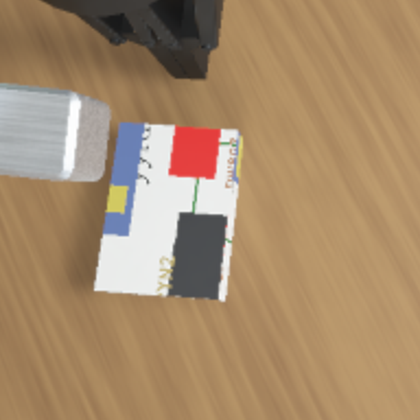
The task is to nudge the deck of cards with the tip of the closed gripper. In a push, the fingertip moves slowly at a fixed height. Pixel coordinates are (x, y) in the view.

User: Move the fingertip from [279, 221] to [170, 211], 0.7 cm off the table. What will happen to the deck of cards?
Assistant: It slides along with almost no turn.
